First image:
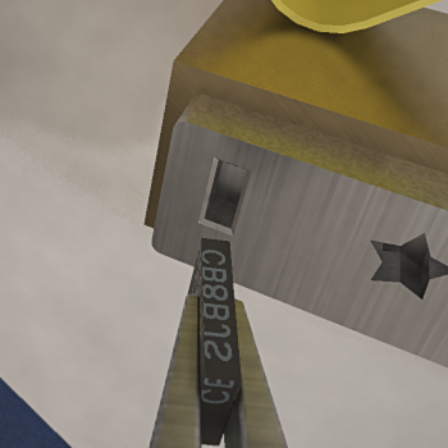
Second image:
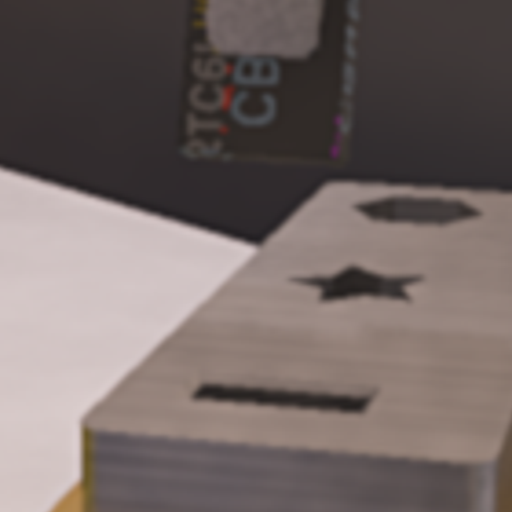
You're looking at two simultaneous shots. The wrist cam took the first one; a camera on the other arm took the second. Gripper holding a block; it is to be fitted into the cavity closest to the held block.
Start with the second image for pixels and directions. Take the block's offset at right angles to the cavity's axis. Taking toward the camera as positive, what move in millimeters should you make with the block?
3.8 mm

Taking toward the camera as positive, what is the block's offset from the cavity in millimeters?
-3.8 mm

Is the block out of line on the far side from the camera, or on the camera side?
On the far side from the camera, 3.8 mm.

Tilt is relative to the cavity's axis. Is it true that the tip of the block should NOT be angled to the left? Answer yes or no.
yes

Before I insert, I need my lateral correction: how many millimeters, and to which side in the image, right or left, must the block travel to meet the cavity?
1.9 mm, right

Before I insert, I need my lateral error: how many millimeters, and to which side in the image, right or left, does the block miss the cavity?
1.9 mm, left

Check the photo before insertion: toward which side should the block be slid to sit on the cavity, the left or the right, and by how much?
The right, 1.9 mm

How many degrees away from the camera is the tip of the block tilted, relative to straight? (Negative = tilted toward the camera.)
-18°

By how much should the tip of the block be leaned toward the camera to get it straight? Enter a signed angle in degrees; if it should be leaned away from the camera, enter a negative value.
-18°

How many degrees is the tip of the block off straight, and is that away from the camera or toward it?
18°, toward the camera
